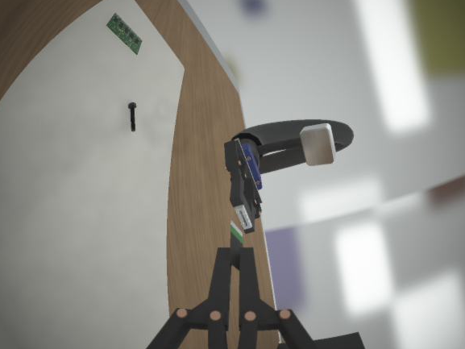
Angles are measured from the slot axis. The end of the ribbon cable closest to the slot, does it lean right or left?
It leans left.
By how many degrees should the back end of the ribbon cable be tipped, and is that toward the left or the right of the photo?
4.0°, toward the left.
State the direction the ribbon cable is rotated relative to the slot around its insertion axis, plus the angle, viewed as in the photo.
counterclockwise, 9.8°
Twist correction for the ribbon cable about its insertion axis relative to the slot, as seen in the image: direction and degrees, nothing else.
clockwise 9.8°
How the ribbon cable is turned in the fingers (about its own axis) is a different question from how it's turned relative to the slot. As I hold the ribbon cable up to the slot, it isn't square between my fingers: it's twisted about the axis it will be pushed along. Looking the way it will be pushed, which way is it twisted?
Counterclockwise
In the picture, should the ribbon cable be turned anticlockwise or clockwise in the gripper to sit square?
clockwise
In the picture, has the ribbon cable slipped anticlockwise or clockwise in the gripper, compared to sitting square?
anticlockwise
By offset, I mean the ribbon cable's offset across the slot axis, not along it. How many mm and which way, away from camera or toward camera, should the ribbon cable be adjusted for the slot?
10 mm away from the camera.
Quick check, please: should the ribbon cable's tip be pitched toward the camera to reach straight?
No
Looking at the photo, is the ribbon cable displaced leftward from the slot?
Yes
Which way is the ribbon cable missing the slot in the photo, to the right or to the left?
It's missing it to the left.
